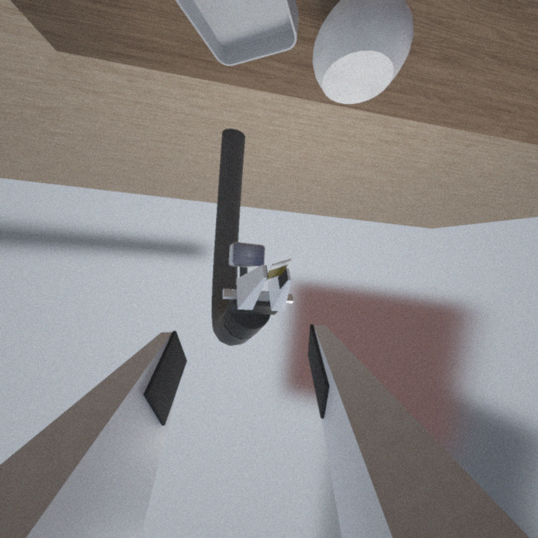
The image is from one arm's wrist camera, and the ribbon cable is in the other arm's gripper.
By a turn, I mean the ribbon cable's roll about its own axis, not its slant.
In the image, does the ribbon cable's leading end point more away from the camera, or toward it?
Toward
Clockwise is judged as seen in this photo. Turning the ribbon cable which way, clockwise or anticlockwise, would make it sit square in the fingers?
Clockwise
